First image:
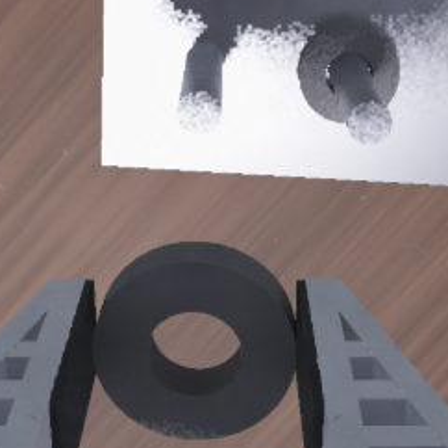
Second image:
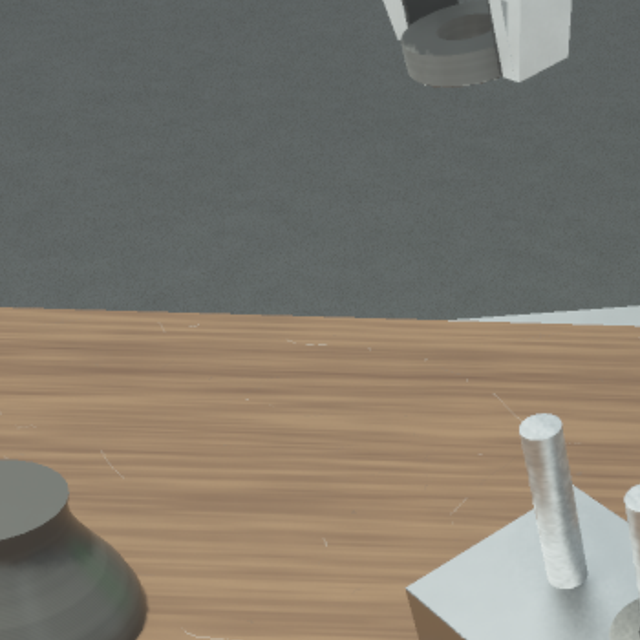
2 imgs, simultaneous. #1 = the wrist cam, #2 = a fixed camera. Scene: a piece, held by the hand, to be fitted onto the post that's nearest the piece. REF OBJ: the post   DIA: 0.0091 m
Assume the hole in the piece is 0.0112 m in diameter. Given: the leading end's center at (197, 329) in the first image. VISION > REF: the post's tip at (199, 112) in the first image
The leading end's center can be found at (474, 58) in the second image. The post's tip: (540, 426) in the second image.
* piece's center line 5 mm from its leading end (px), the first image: (194, 350)
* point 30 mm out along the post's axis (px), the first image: (194, 165)
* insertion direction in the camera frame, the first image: [0.00, -0.38, 0.93]
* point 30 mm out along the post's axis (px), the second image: (518, 306)
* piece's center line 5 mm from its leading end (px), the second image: (468, 31)
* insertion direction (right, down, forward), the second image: [0.16, 0.78, 0.61]
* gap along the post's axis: 83.8 mm
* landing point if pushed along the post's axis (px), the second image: (543, 433)
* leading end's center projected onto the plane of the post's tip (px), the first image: (210, 118)

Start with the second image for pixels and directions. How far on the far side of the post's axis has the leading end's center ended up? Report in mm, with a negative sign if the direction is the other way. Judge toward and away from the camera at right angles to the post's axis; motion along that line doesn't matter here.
-2.5

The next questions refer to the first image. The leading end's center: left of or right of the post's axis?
right

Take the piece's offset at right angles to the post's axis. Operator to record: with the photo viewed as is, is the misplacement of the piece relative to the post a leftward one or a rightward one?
Rightward
